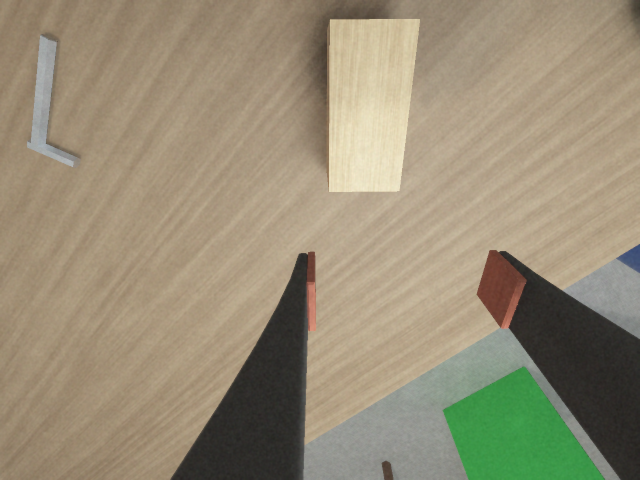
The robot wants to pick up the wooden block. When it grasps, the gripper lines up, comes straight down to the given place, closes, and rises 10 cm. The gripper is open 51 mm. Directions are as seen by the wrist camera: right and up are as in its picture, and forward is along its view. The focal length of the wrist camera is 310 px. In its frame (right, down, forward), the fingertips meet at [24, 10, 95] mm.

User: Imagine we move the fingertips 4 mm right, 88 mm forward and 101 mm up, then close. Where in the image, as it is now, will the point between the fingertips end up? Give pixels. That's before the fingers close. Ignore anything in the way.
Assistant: [367, 86]

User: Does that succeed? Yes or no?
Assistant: Yes
